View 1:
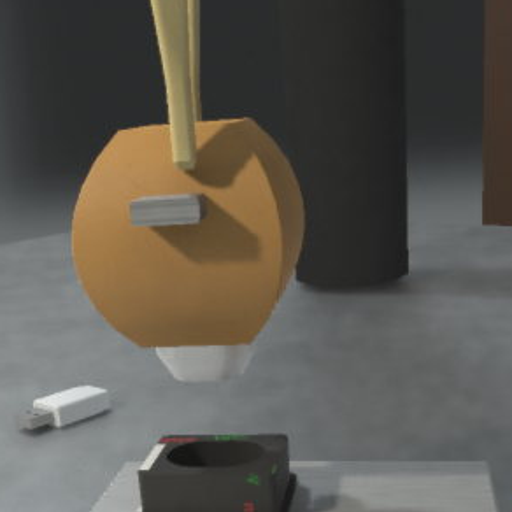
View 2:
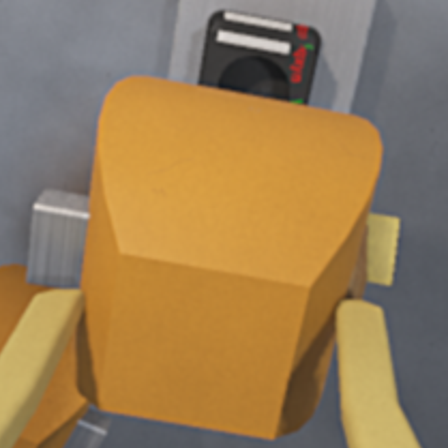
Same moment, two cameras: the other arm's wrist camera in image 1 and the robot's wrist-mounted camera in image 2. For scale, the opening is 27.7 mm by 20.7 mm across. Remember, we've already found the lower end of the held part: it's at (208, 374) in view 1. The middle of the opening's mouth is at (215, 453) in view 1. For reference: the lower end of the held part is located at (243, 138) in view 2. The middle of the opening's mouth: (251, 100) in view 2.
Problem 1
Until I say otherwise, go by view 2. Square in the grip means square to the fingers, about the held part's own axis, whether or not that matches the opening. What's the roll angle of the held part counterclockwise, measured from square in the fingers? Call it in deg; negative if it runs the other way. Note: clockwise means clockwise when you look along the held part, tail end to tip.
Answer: -9

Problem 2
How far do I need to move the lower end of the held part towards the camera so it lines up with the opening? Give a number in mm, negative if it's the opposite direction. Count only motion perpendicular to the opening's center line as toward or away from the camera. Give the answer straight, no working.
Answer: 0

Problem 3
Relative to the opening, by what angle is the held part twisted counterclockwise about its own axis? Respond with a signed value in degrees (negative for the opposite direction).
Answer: 0

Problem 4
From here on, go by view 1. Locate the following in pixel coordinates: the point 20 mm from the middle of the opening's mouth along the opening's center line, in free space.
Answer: (209, 384)

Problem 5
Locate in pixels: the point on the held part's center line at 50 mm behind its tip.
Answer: (192, 185)

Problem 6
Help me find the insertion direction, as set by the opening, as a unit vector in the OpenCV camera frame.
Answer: [0.07, 0.95, 0.31]

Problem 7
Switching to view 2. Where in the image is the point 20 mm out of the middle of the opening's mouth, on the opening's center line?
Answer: (245, 133)

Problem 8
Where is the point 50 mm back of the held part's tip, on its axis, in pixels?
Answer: (215, 278)

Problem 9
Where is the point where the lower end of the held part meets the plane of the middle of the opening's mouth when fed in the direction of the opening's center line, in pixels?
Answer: (251, 100)

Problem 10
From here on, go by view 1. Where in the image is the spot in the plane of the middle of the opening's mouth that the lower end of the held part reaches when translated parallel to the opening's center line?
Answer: (215, 453)
